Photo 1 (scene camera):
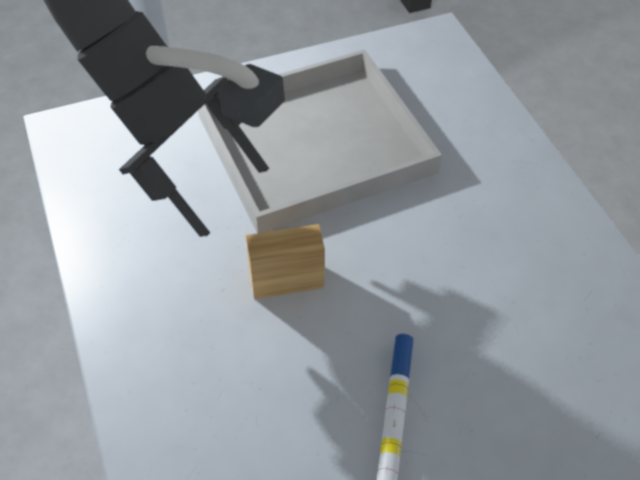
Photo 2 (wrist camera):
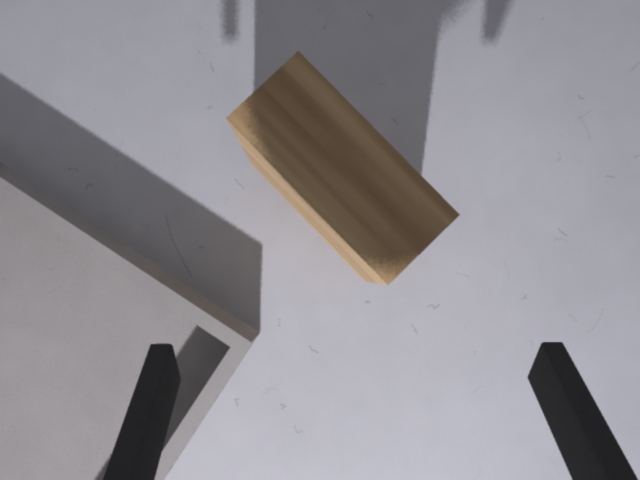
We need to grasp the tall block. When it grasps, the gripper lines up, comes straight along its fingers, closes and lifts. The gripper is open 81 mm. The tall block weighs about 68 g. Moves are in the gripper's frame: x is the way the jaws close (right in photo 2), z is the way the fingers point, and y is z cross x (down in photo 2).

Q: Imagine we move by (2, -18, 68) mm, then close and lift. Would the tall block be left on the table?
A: No.

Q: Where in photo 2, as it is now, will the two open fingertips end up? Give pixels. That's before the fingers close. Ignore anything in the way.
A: (223, 153) and (476, 154)

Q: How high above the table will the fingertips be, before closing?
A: 44 mm

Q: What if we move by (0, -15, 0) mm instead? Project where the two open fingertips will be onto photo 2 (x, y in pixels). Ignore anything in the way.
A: (165, 315) and (552, 313)
